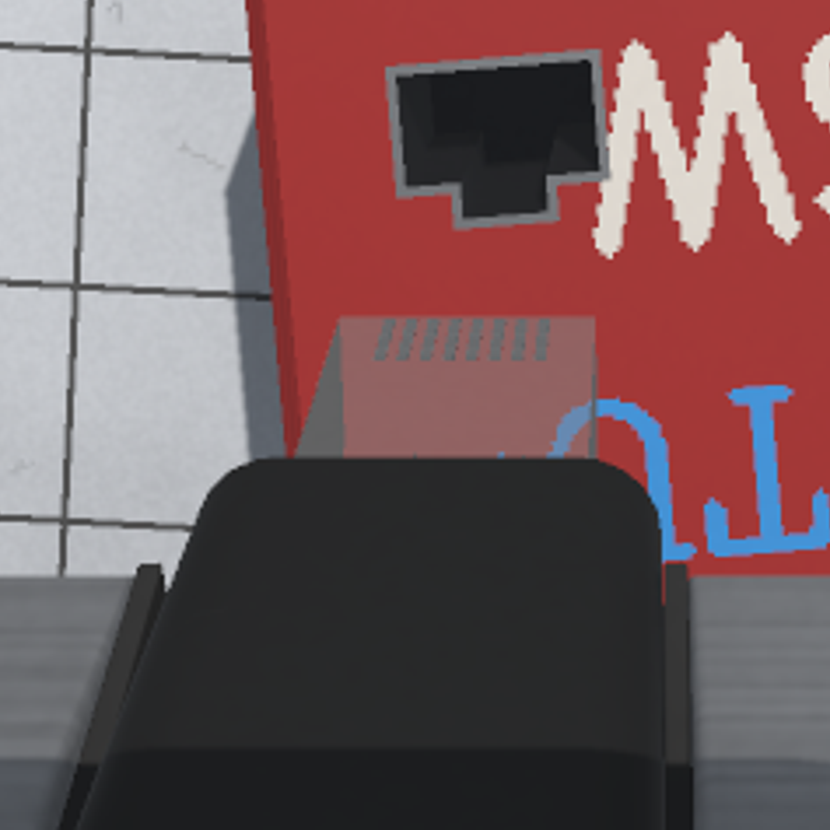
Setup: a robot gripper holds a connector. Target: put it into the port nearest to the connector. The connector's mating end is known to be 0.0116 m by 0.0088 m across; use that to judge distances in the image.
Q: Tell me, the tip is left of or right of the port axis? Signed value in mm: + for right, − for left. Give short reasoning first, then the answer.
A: Tip at (469, 379), port at (498, 123)
Gap along the axis ≈ 27.4 mm
Pushed straight in, it lands at (513, 224)
Its miss has a component of 15.4 px right
Scale that way ≈ 16.55 px/mm
Offset = 15.4 / 16.55 = 0.9 mm
Answer: +0.9
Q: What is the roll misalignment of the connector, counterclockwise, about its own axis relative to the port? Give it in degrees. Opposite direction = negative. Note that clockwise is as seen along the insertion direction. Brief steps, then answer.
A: Across its tip, its midline runs from (343, 379) to (596, 379)
Matched to the port, that would run from (344, 389) to (596, 370)
So it's rolled about 5° clockwise
Answer: -5
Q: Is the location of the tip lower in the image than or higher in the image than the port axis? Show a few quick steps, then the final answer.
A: Tip at (469, 379), port at (498, 123)
Gap along the axis ≈ 27.4 mm
Pushed straight in, it lands at (513, 224)
Its miss has a component of 100.6 px down in the image
Scale that way ≈ 16.47 px/mm
Offset = 100.6 / 16.47 = 6.1 mm
Answer: Lower
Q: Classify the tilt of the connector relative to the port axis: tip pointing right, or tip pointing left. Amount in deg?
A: 0°
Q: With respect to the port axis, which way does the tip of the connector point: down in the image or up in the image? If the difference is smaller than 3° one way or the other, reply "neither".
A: Up
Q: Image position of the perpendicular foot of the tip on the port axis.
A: (449, 247)
